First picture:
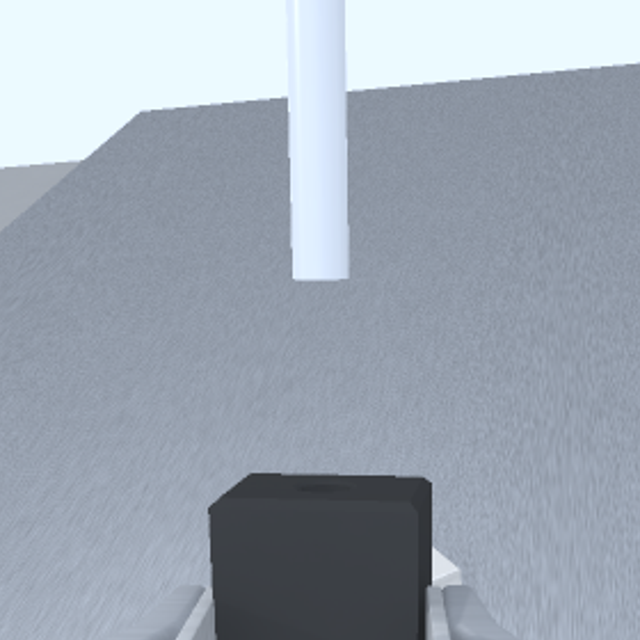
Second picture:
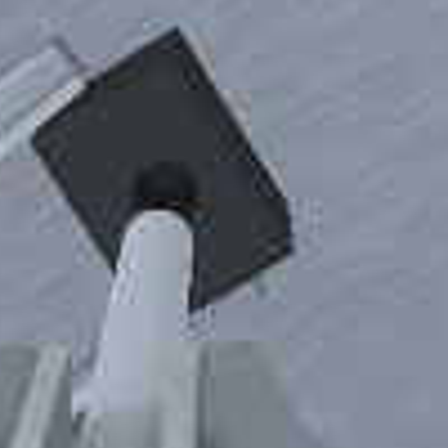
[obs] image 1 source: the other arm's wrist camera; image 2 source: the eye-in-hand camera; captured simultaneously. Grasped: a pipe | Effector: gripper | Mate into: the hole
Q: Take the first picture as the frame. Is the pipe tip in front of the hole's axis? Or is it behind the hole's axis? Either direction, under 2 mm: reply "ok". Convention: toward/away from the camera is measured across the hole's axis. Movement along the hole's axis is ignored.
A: ok
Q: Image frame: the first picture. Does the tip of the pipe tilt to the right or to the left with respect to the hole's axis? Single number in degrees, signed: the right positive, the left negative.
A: 0
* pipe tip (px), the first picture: [320, 278]
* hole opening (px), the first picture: [324, 486]
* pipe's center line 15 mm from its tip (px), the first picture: [318, 148]
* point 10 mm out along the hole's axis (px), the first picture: [323, 407]
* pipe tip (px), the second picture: [157, 243]
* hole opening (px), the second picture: [164, 196]
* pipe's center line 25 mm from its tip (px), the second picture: [149, 300]
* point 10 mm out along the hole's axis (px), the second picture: [162, 213]
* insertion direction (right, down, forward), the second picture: [0.00, -0.23, 0.97]
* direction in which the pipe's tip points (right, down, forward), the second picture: [0.00, -0.23, 0.97]
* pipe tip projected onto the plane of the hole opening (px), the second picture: [164, 196]
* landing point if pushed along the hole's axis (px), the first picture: [324, 486]
